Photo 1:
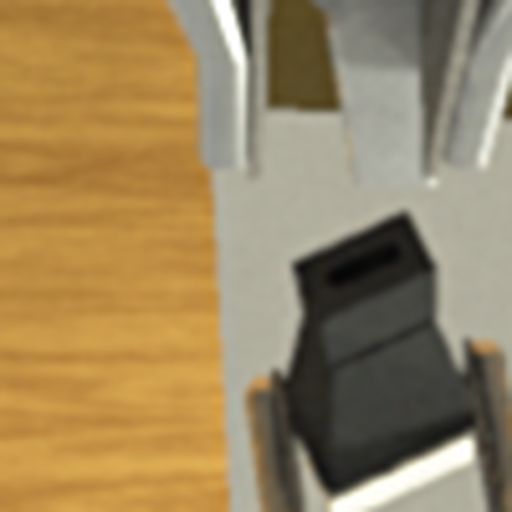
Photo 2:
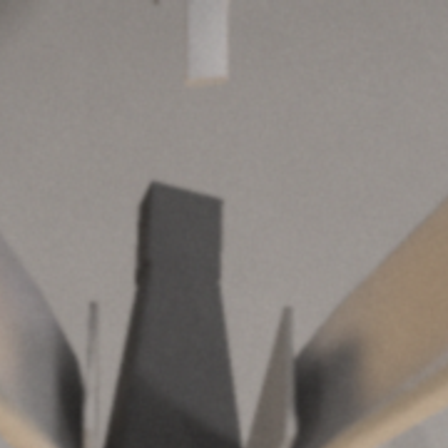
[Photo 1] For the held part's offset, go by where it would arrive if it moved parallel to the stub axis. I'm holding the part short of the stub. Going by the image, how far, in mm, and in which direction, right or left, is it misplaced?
3.5 mm, left
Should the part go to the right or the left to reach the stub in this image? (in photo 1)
The right
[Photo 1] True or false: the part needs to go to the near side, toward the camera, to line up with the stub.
True
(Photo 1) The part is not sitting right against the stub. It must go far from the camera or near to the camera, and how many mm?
Near to the camera, by 0.9 mm.
